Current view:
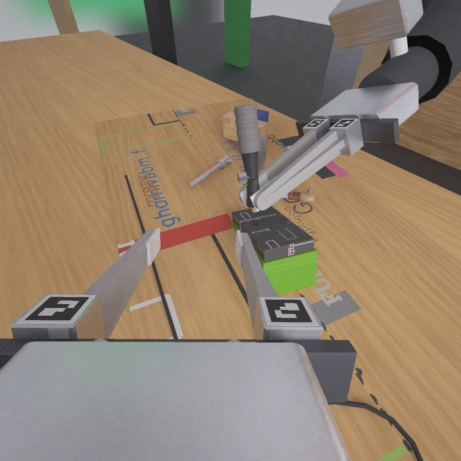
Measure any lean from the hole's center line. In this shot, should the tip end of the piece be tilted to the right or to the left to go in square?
It should be tilted to the left.

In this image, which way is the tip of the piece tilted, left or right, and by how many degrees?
Right, 2 degrees
